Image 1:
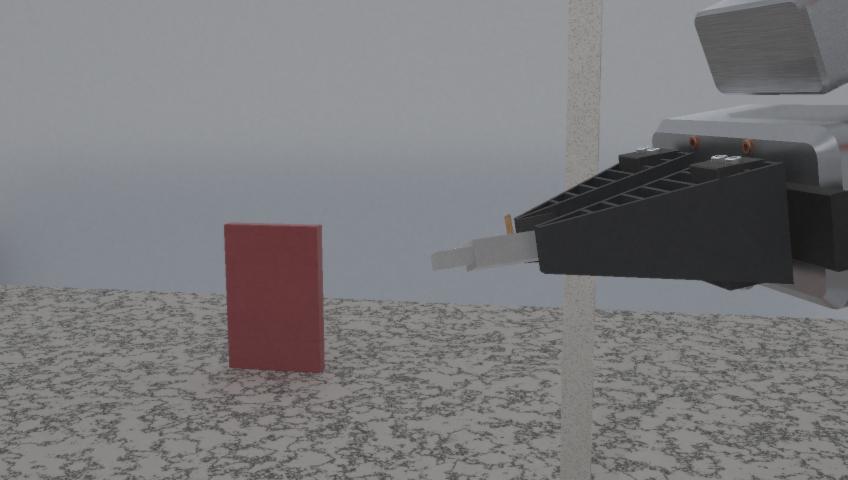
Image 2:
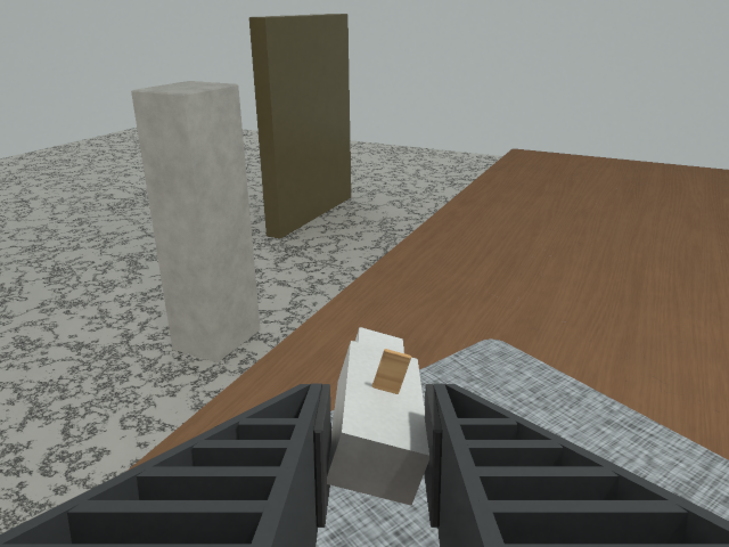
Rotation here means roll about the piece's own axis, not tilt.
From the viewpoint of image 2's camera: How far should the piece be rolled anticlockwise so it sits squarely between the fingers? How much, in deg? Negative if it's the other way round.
17
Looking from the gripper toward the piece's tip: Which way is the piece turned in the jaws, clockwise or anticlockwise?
clockwise
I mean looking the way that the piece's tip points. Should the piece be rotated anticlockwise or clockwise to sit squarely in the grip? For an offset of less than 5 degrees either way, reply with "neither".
anticlockwise
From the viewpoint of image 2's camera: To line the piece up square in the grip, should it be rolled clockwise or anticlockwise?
anticlockwise
